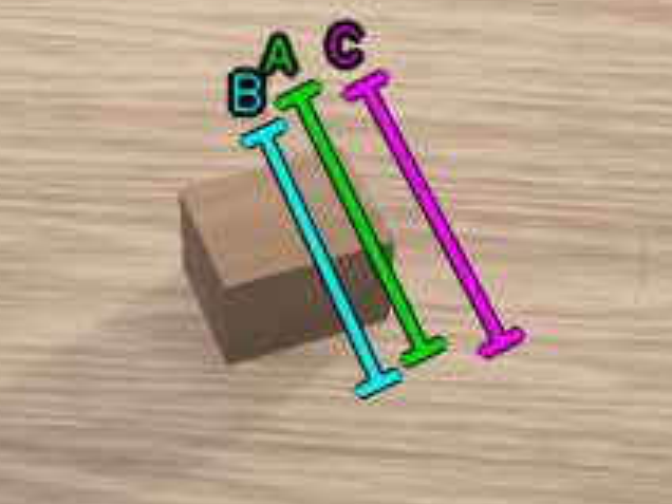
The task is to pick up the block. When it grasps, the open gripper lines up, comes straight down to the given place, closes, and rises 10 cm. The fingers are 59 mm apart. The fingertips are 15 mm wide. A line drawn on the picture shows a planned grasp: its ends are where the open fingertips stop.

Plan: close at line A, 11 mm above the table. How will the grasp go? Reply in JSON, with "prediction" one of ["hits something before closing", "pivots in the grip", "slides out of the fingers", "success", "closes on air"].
{"prediction": "success"}
